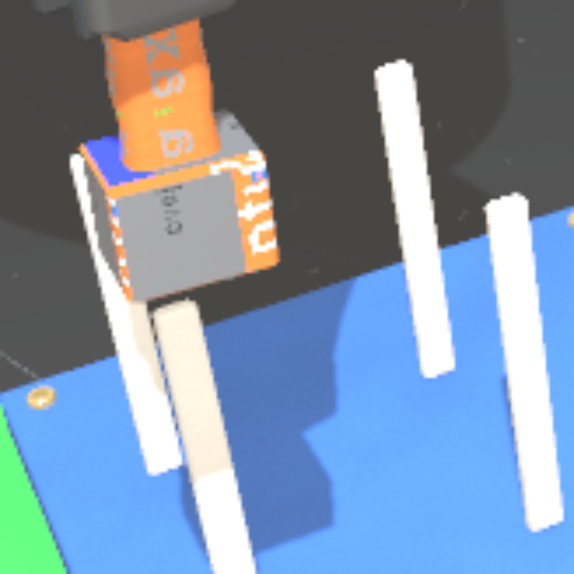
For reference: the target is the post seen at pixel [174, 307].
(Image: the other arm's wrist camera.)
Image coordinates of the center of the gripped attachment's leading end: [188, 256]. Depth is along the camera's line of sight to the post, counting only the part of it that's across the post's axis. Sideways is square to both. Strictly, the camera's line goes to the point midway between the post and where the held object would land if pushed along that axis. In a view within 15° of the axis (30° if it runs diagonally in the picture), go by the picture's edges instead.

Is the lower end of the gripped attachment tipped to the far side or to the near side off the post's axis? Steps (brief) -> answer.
If it were straight, the gripped attachment would be seen about 57° from end-on
It's seen about 61° from end-on
Its top leans 61 - 57 = 4° to the far side, so its lower end points to the near side
So: Near side
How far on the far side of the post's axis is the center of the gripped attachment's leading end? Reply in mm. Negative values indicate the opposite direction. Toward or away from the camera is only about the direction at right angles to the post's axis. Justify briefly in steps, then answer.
Lower end at [188, 256], post at [174, 307]
Gap along the axis ≈ 20.4 mm
Pushed straight on, it lands at [221, 406]
Its miss has a component of 108.0 px to the near side
Scale that way ≈ 5.07 px/mm
Offset = 108.0 / 5.07 = 21.3 mm
So: -21.3
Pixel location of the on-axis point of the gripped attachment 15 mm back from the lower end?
[168, 131]
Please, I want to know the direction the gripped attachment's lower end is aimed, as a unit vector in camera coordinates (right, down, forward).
[0.01, 0.88, 0.47]
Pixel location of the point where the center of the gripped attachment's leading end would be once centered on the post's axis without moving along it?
[141, 162]
